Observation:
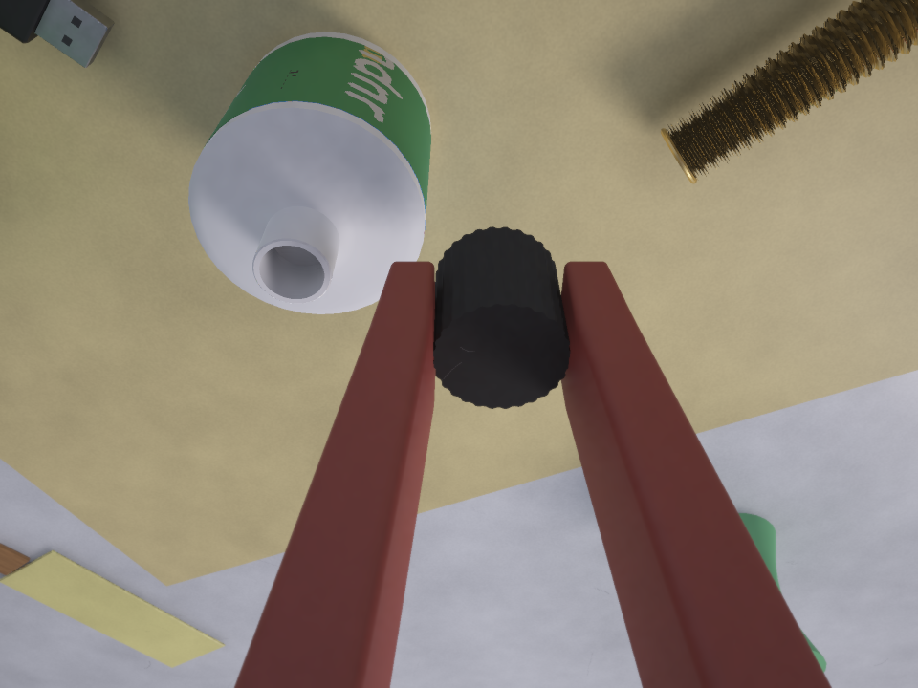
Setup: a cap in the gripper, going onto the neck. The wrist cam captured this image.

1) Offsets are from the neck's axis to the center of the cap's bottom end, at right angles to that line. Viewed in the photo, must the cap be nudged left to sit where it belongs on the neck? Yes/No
Yes

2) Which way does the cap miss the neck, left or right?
right
